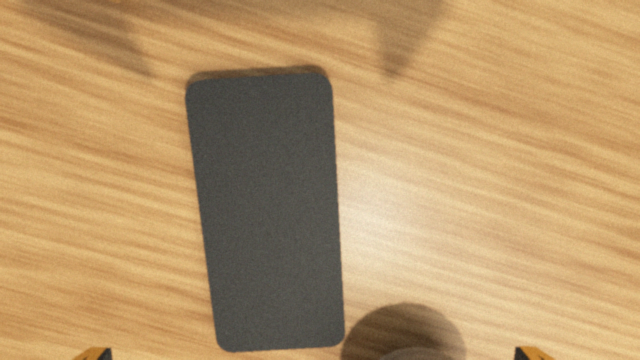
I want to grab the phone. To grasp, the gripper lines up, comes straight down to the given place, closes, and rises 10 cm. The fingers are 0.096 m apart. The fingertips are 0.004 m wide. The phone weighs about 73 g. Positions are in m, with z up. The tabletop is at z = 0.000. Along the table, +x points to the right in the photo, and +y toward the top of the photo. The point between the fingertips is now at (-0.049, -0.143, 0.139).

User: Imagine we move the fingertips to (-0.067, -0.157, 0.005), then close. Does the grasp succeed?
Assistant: Yes
